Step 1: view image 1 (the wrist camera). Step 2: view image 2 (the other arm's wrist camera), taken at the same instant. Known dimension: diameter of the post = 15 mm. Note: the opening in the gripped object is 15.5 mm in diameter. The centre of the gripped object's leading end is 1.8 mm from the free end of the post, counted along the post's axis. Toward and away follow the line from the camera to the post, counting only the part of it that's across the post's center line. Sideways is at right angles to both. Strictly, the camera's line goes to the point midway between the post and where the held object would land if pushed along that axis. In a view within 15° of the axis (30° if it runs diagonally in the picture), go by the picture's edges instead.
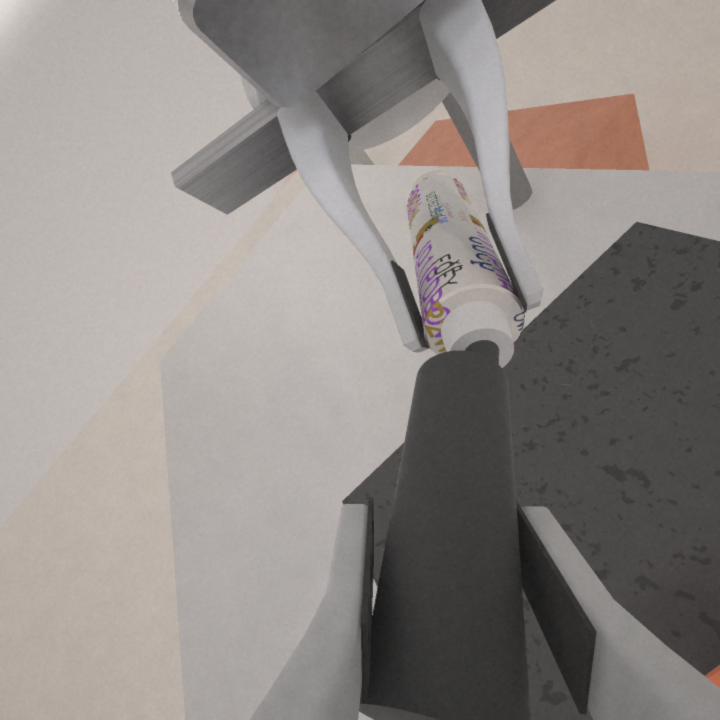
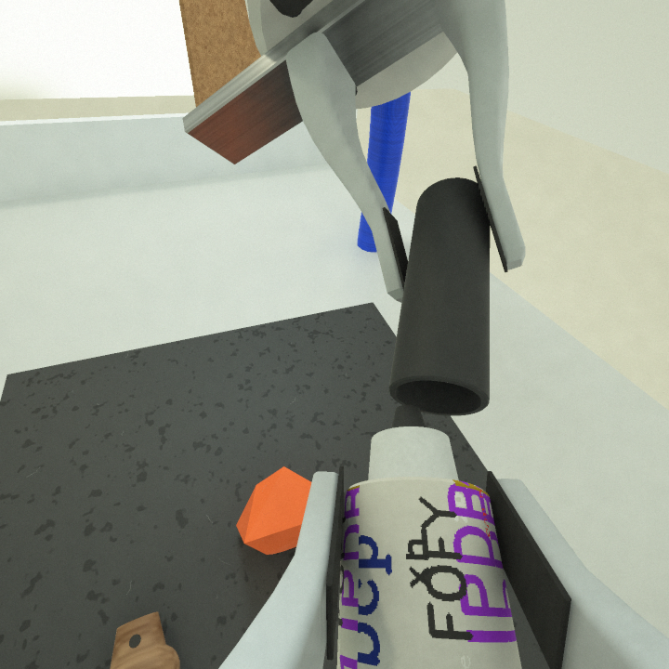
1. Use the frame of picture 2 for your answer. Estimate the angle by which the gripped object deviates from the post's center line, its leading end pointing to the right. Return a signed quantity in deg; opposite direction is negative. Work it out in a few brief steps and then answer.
Leading end at (436, 398)
50 mm back along its center line: (451, 215)
If it were straight, that would be at (415, 228)
The difference has a component of 36.5 px to the right
At about 4.0 px/mm, that's 36.5 / 4.0 = 9.1 mm
Its tail end leans asin(9.1 / 50) = 10° that way, so its leading end points to the left
Answer: -10
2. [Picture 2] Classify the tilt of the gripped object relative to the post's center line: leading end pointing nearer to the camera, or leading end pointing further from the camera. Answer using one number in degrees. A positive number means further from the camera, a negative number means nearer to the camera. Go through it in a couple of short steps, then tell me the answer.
Leading end at (436, 398)
50 mm back along its center line: (451, 215)
If it were straight, that would be at (415, 228)
The difference has a component of 9.7 px nearer to the camera
At about 3.17 px/mm, that's 9.7 / 3.17 = 3.1 mm
Its tail end leans asin(3.1 / 50) = 4° that way, so its leading end points further from the camera
Answer: 4
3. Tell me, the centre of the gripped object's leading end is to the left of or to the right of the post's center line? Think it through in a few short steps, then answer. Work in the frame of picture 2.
Leading end at (436, 398), post at (407, 409)
Gap along the axis ≈ 1.8 mm
Pushed straight on, it lands at (437, 407)
Its miss has a component of 30.7 px to the right
Scale that way ≈ 5.55 px/mm
Offset = 30.7 / 5.55 = 5.5 mm
Answer: Right
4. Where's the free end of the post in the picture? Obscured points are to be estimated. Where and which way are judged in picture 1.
(486, 372)
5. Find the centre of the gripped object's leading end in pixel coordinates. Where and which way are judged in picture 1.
(460, 383)
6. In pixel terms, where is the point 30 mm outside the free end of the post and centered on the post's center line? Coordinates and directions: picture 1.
(529, 515)
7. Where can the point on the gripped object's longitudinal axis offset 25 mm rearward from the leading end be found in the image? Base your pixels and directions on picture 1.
(453, 495)
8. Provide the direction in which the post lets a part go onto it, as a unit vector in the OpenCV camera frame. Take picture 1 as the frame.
[0.04, -0.66, 0.75]
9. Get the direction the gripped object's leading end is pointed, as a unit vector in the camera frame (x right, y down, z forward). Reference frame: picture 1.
[0.23, -0.65, 0.72]
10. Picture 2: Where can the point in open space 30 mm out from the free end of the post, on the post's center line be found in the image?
(398, 291)
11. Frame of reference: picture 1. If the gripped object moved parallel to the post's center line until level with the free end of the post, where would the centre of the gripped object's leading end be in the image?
(459, 377)
